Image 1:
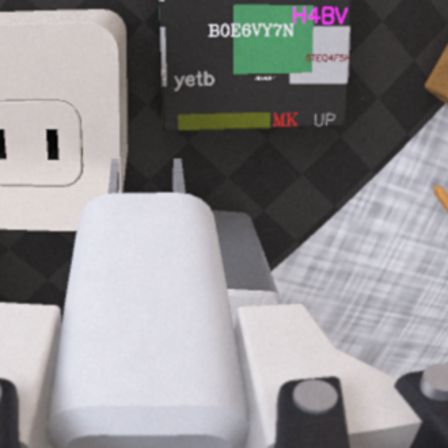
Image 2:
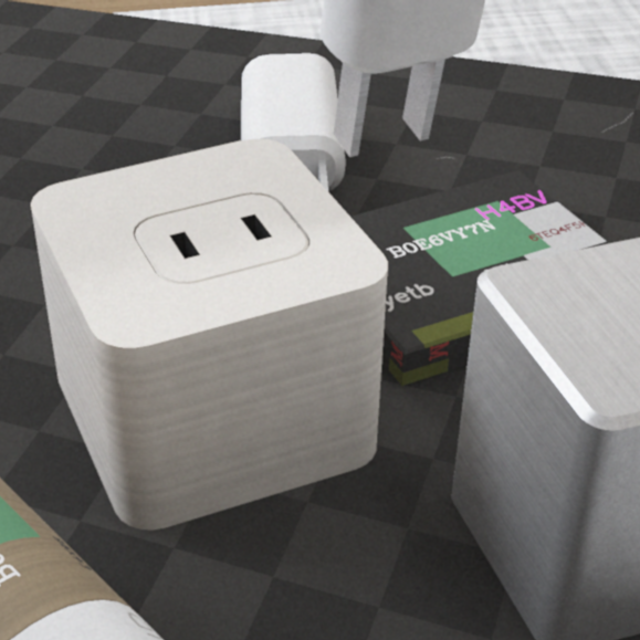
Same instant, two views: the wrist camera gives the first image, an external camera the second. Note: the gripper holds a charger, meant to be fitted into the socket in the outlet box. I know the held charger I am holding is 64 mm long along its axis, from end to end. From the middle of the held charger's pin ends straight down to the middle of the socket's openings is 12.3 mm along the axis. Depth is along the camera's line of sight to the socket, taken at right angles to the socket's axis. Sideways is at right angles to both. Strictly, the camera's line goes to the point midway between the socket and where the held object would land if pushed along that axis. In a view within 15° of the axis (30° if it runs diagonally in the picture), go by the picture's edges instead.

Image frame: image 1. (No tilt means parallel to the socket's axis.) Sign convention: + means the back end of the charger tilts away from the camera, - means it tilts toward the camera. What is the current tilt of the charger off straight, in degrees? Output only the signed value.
+8.9
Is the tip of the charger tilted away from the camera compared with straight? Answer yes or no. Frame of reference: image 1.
no
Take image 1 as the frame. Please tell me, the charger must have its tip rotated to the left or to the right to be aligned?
To the right.
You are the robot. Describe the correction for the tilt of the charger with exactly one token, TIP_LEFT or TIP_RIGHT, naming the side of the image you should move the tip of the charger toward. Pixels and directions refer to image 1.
TIP_RIGHT
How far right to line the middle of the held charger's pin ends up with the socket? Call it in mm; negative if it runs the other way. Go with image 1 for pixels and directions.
-26.8
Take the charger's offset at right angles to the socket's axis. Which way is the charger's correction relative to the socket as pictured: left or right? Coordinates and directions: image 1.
Left
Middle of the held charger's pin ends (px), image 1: [146, 170]
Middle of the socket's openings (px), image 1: [25, 144]
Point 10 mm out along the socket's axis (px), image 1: [15, 159]
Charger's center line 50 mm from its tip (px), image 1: [147, 367]
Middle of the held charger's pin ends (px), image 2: [380, 138]
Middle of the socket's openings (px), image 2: [220, 236]
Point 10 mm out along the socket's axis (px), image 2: [218, 184]
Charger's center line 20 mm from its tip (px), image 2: [398, 33]
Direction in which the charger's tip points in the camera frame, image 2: [-0.01, 0.68, 0.74]
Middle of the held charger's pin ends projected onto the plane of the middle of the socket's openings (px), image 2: [377, 201]
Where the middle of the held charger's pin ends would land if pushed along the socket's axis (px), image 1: [146, 151]
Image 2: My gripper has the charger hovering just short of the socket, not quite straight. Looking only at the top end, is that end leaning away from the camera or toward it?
Toward the camera.
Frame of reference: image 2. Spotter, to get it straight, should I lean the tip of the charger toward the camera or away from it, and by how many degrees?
Toward the camera, 8.6°
